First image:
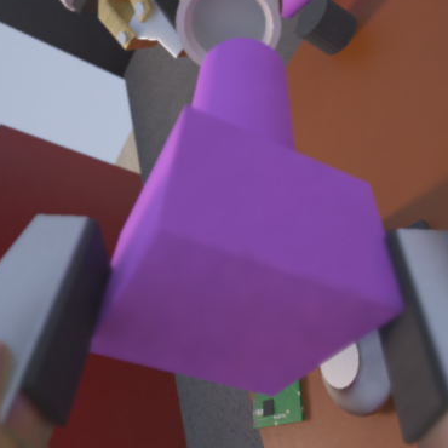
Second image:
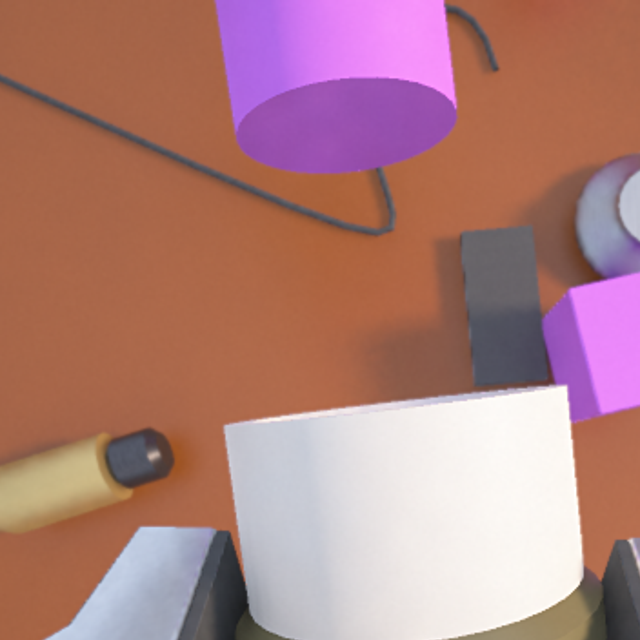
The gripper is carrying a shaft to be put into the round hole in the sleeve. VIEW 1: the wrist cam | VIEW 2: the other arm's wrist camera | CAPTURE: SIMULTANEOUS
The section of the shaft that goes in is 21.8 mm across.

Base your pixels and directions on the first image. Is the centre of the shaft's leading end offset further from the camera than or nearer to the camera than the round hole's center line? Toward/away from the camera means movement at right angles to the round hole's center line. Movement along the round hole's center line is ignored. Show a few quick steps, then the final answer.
The first image: tip at [242, 78], round hole at [228, 28]
The second image: tip at [348, 133], round hole at [395, 404]
Let g be the gap along the axis, d the offset away from the first image's camera, and s the offset to the right in the first image
s ≈ 5.2 mm
In the first image it looks 11.7 mm out along the axis: 0.4 g + 0.92 d - 0.05 s = 11.7
In the second image it looks 27.4 mm out along the axis: 1.0 g + 0.01 d + 0.02 s = 27.4
Solving: g = 27.3 mm, d = 1.1 mm
=> Further
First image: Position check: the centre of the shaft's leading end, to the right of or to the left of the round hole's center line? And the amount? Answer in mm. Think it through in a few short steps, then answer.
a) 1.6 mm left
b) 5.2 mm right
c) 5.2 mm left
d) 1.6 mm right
Tip at [242, 78], round hole at [228, 28]
Gap along the axis ≈ 27.3 mm
Pushed straight in, it lands at [244, 33]
Its miss has a component of 17.1 px to the right
Scale that way ≈ 3.31 px/mm
Offset = 17.1 / 3.31 = 5.2 mm
=> b
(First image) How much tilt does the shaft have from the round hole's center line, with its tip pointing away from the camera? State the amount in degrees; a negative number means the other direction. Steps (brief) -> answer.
If it were straight, the shaft would be seen about 30° from end-on
It's seen about 29° from end-on
Its rear end leans 30 - 29 = 1° nearer to the camera, so its tip points further from the camera
=> 1
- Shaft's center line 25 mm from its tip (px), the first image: [239, 138]
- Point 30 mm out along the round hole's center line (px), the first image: [221, 78]
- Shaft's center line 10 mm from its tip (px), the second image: [334, 28]
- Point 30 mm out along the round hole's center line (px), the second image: [357, 77]
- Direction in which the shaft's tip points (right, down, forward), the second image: [0.13, 0.99, 0.09]
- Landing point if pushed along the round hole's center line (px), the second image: [381, 405]
